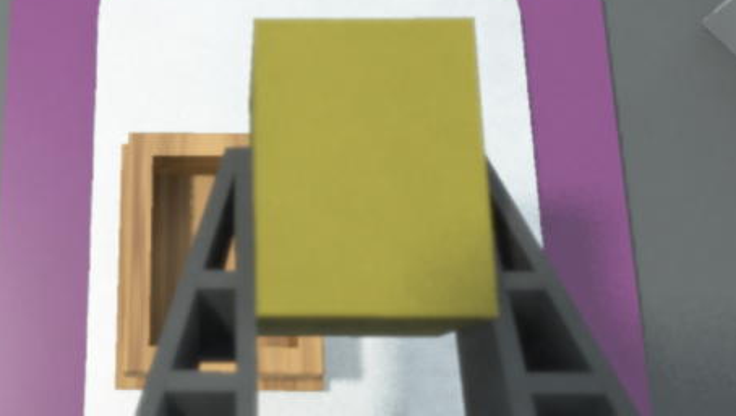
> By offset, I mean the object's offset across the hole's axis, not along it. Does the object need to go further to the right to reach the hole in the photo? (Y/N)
N
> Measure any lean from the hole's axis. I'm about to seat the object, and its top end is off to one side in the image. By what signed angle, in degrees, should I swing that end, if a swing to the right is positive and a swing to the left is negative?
3°
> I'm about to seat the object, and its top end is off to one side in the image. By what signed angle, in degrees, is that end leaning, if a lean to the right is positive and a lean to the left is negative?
-3°
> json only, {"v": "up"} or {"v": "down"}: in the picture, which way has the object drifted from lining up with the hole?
{"v": "down"}
